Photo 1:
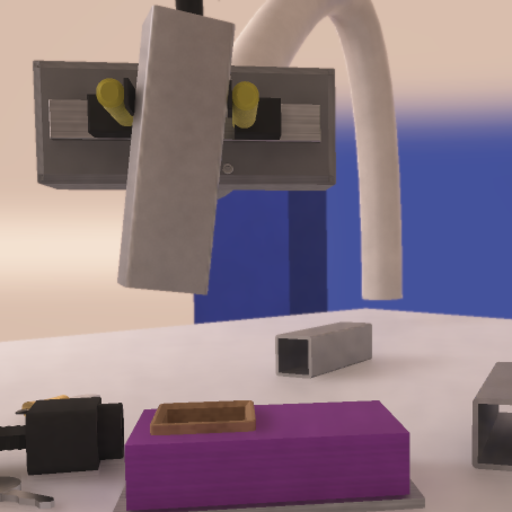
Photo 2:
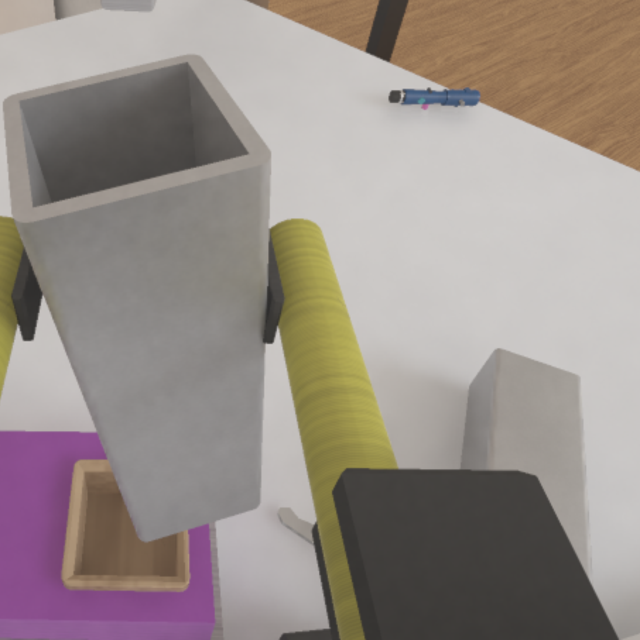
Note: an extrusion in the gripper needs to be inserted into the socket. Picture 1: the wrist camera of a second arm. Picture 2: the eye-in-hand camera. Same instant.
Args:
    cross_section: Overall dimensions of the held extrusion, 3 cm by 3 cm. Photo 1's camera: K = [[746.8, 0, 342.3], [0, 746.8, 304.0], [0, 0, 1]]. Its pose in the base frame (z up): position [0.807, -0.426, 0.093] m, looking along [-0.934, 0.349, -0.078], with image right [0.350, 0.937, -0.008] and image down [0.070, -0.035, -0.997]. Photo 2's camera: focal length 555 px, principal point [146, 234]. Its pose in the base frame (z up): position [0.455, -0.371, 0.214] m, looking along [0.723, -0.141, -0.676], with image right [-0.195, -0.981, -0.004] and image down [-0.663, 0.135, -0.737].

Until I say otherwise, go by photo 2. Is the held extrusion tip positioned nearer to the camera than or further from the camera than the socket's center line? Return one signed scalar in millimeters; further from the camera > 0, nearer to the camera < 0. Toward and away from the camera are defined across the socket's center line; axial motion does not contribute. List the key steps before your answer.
Photo 2: lower end at [184, 464], socket at [127, 517]
Photo 1: lower end at [161, 288], socket at [205, 411]
Let g be the gap along the axis, d the offset away from photo 2's camera, and s the offset to the right in photo 2
s ≈ 15.6 mm
In photo 2 it looks 10.7 mm out along the axis: 0.35 g + 0.93 d - 0.11 s = 10.7
In photo 1 it looks 47.1 mm out along the axis: 0.98 g - 0.21 d + 0.01 s = 47.1
Solving: g = 47.0 mm, d = -4.3 mm
=> -4.3
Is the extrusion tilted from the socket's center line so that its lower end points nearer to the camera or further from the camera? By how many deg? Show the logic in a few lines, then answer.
Lower end at [184, 464]
50 mm back along its center line: [162, 348]
If it were straight, that would be at [194, 344]
The difference has a component of 3.0 px nearer to the camera
At about 4.35 px/mm, that's 3.0 / 4.35 = 0.7 mm
Its top leans asin(0.7 / 50) = 1° that way, so its lower end points further from the camera
=> Further, 1°
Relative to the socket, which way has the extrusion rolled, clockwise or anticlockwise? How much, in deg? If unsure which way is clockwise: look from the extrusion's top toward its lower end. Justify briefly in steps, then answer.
Across its lower end, its midline runs from [126, 481] to [240, 447]
Matched to the socket, that would run from [124, 466] to [244, 461]
So it's rolled about 14° anticlockwise
=> Anticlockwise, 14°
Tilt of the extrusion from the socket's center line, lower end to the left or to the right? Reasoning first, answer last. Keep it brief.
Lower end at [184, 464]
50 mm back along its center line: [162, 348]
If it were straight, that would be at [194, 344]
The difference has a component of 32.4 px to the left
At about 5.28 px/mm, that's 32.4 / 5.28 = 6.1 mm
Its top leans asin(6.1 / 50) = 7° that way, so its lower end points to the right
=> Right
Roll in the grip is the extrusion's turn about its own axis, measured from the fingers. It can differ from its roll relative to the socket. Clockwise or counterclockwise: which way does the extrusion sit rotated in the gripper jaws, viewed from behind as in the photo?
Counterclockwise
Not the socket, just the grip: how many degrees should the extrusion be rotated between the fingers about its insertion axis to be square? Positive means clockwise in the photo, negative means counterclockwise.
14°
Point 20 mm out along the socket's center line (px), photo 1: [203, 359]
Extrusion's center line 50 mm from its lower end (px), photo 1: [174, 157]
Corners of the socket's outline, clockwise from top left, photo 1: [167, 404], [245, 401], [246, 418], [159, 422]
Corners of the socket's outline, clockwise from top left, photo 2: [83, 468], [175, 469], [178, 574], [72, 572]
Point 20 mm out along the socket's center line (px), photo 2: [125, 491]
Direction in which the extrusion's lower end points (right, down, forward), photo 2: [0.13, 0.72, 0.68]
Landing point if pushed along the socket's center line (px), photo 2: [177, 533]
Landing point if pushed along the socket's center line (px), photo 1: [164, 410]
